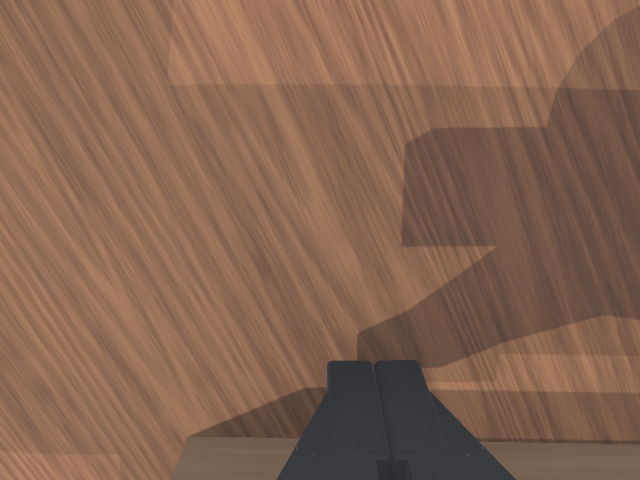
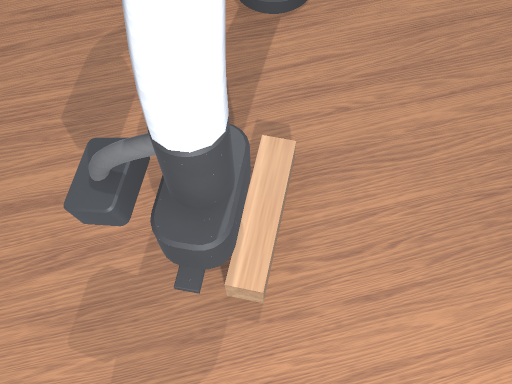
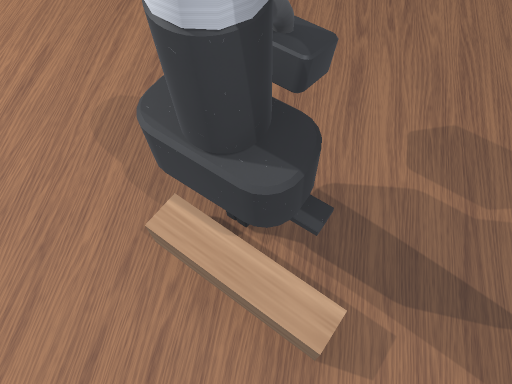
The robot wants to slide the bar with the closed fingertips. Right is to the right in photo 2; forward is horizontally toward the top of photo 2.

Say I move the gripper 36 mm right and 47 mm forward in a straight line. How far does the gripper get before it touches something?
About 37 mm
